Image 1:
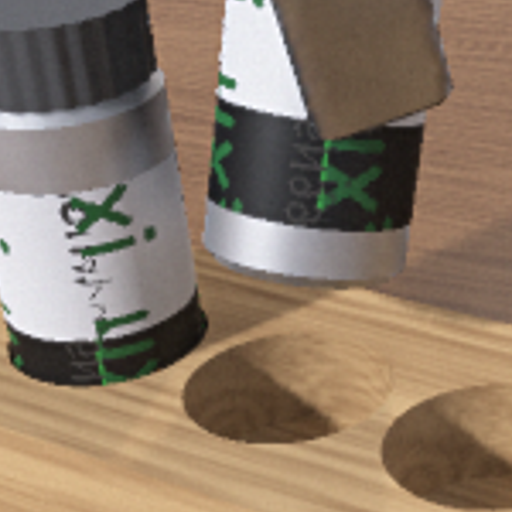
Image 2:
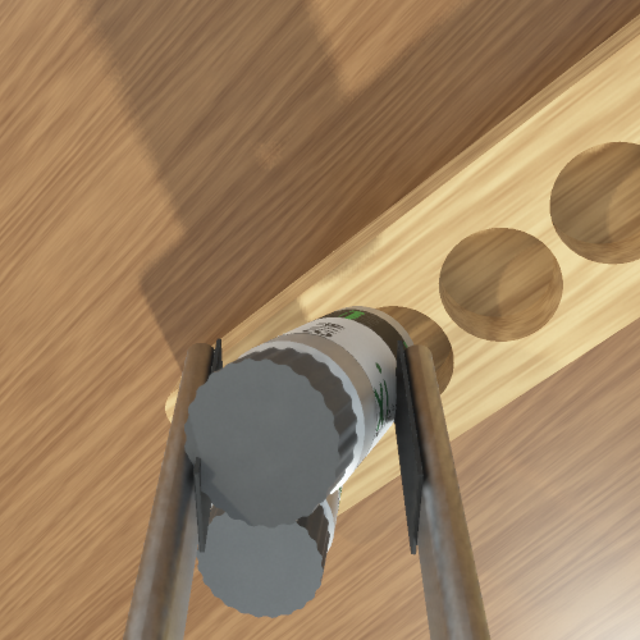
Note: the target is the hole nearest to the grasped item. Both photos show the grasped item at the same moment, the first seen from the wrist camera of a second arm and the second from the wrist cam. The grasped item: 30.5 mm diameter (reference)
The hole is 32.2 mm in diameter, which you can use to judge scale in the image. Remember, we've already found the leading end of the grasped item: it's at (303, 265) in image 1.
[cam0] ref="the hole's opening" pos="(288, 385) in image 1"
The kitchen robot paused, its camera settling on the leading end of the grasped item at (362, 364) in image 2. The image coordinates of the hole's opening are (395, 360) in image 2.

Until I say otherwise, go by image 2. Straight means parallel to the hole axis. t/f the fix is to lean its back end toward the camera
false
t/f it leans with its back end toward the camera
true
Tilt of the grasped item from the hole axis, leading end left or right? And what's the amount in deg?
Right, 11 degrees
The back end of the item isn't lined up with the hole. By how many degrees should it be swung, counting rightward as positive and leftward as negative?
+11°
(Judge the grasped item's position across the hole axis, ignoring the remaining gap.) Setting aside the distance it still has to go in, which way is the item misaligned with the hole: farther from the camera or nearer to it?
Nearer
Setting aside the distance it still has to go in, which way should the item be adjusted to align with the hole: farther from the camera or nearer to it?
Farther
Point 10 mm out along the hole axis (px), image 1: (281, 327)
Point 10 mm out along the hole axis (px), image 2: (393, 377)
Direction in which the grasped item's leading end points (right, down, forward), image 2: [0.31, 0.03, 0.95]
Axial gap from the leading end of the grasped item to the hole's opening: 15.4 mm
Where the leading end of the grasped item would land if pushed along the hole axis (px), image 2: (366, 338)
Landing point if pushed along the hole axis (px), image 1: (313, 353)
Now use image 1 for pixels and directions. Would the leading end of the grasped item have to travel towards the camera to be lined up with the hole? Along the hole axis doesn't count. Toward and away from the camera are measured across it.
Yes
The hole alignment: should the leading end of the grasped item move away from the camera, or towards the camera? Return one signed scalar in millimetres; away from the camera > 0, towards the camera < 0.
-8.9
